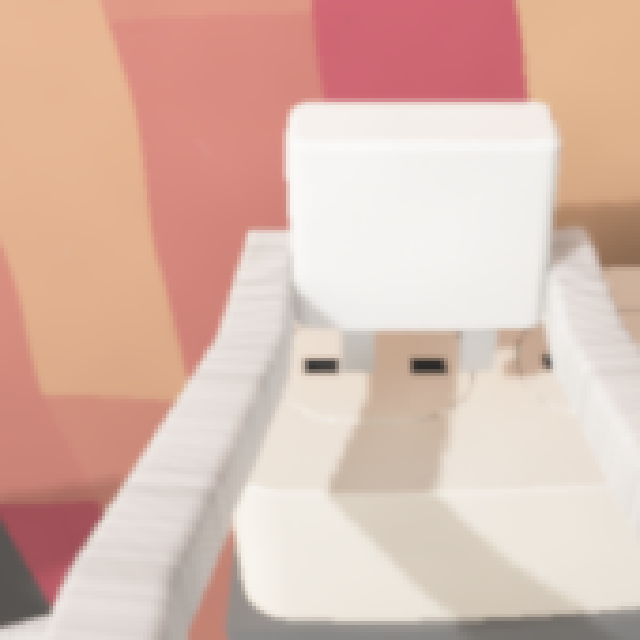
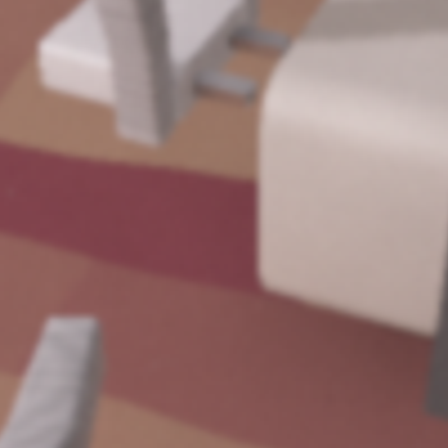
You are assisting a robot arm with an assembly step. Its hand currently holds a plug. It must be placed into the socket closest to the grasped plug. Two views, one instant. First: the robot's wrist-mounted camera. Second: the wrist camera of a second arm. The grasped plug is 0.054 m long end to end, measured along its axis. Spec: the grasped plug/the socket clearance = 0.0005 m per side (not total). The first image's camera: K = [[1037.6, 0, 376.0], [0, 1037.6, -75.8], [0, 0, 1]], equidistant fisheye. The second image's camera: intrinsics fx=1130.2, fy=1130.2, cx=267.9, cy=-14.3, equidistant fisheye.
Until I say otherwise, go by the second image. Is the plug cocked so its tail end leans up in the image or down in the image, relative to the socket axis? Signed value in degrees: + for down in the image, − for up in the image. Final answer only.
0
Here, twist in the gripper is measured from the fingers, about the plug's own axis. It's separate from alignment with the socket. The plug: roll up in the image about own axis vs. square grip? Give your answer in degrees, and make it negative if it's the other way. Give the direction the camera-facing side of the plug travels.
0
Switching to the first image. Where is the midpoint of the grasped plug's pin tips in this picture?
[417, 367]
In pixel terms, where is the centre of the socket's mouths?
[374, 365]
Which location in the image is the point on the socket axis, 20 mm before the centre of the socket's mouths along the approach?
[374, 292]
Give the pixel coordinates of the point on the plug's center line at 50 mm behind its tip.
[423, 144]
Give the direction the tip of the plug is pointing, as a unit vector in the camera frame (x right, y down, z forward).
[0.00, 0.94, 0.34]
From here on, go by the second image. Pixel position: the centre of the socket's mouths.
[304, 142]
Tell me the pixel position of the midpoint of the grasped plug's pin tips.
[271, 71]
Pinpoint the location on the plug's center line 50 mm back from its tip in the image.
[96, 28]
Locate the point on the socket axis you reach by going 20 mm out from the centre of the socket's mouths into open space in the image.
[229, 122]
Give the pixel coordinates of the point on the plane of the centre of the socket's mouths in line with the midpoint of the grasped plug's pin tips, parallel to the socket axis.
[316, 82]
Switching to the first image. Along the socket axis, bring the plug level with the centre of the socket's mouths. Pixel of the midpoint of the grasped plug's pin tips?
[415, 410]
